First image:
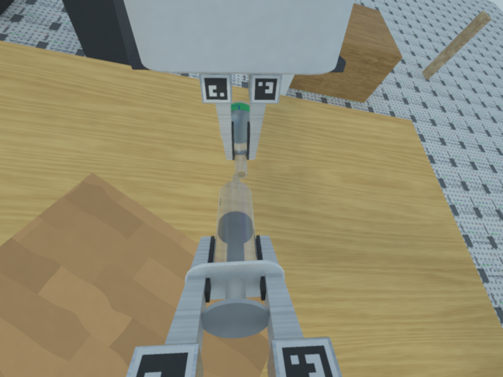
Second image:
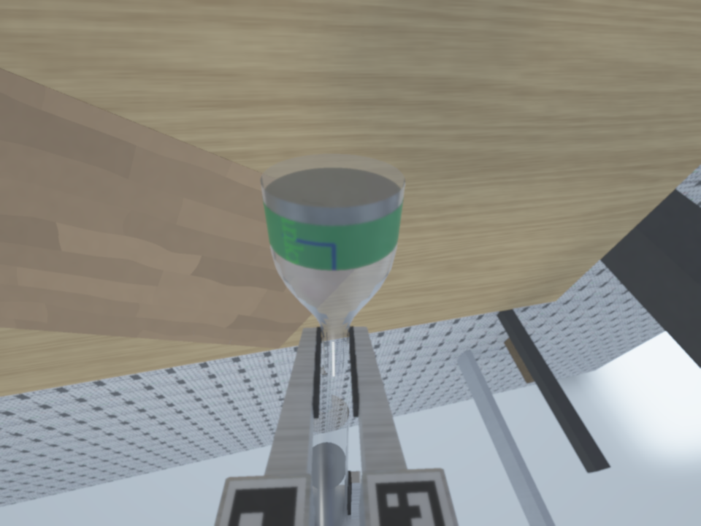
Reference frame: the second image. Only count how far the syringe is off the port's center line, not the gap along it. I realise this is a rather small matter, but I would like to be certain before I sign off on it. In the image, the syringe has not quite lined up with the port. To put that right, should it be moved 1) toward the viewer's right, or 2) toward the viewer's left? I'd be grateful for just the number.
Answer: 1
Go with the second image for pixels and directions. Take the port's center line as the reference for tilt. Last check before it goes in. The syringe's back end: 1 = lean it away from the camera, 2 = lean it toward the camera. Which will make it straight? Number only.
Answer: 1
